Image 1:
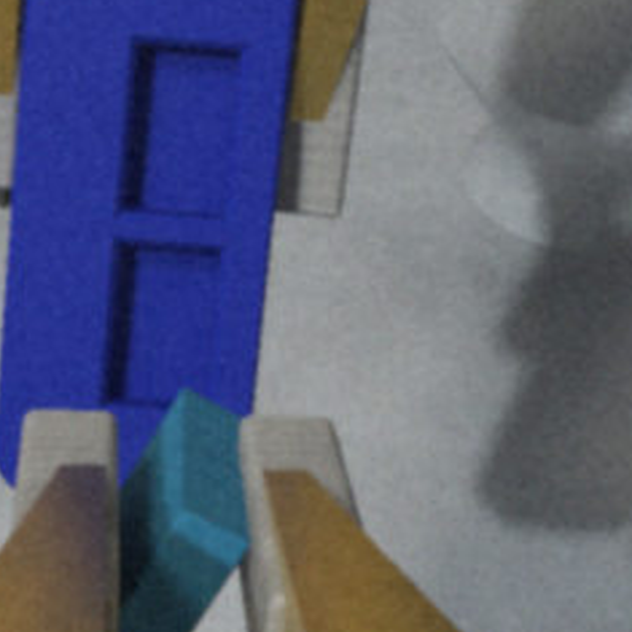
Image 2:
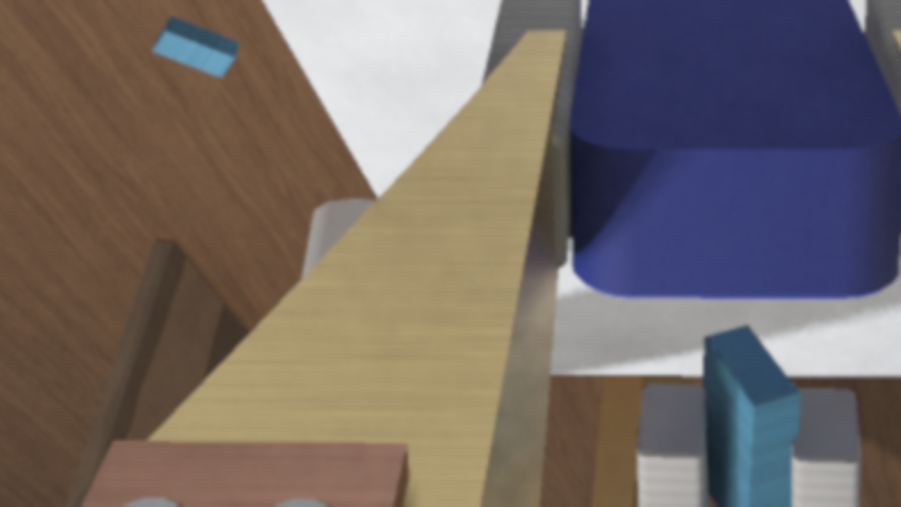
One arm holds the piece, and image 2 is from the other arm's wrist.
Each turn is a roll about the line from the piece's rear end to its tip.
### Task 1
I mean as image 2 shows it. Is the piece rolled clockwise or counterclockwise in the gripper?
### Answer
counterclockwise
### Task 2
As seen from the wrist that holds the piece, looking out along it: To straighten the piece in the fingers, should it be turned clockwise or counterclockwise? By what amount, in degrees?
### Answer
counterclockwise, 28°
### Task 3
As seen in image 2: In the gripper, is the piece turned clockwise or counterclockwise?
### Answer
counterclockwise
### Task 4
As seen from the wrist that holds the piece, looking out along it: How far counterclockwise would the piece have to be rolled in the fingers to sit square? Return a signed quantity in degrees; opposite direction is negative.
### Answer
28
